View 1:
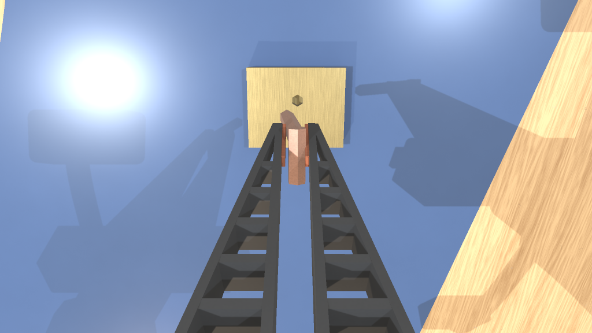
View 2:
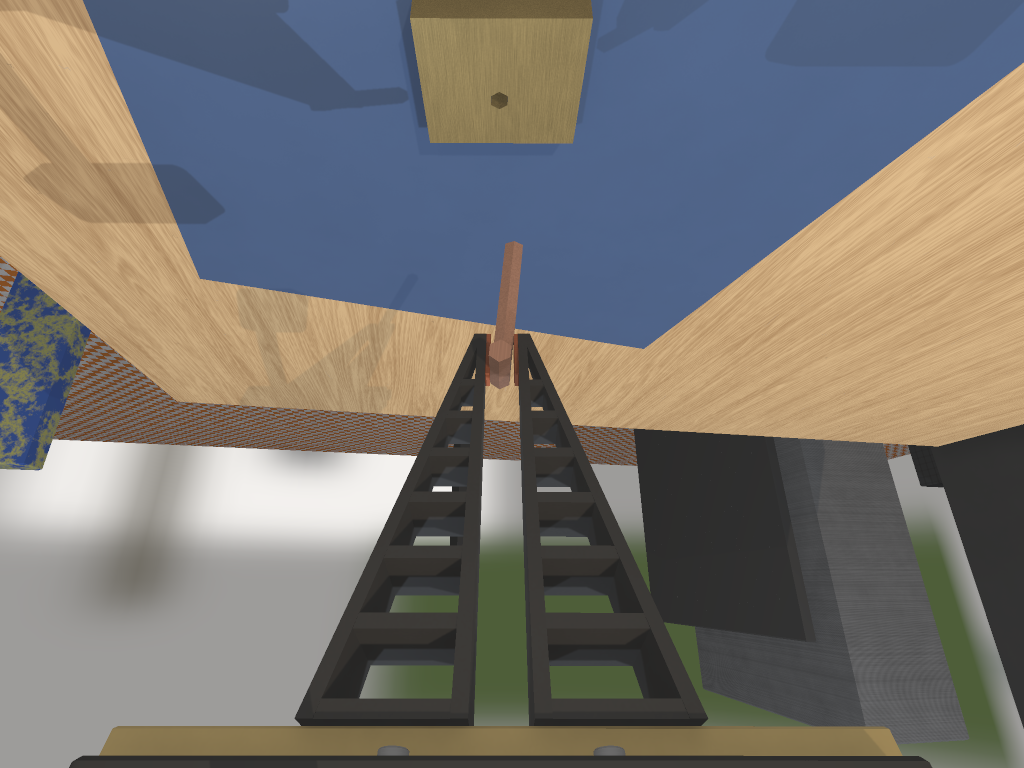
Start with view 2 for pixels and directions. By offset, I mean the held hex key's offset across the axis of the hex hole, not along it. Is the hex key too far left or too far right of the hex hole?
right

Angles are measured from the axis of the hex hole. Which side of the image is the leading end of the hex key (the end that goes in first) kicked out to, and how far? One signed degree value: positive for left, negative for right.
-5°

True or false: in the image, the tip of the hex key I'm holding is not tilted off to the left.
True
